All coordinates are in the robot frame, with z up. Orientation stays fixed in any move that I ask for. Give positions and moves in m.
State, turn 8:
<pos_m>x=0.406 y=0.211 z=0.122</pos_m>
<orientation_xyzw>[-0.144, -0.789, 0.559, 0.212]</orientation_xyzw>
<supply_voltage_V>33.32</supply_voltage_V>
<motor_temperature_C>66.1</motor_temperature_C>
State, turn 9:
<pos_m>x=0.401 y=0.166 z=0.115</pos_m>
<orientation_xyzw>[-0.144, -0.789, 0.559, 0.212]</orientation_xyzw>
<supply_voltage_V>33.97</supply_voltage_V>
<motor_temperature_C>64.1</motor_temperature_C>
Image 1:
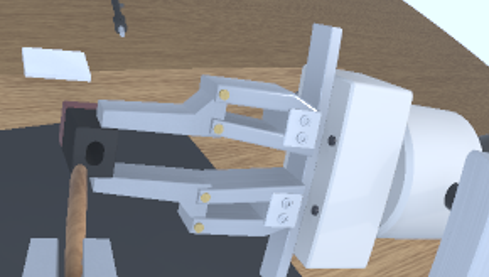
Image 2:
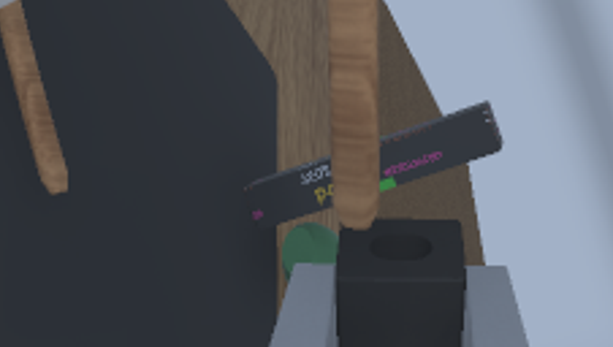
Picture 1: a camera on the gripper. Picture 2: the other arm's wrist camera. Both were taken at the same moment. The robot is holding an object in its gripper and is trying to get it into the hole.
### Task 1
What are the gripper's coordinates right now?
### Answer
x=0.401 y=0.166 z=0.115
